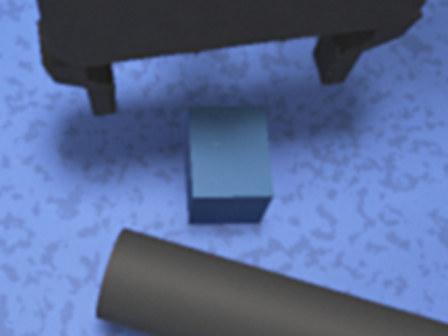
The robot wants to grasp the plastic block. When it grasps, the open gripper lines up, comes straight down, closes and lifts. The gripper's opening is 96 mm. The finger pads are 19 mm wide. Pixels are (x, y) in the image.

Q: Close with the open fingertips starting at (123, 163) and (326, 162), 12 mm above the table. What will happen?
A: It's held firmly, and lifts cleanly.
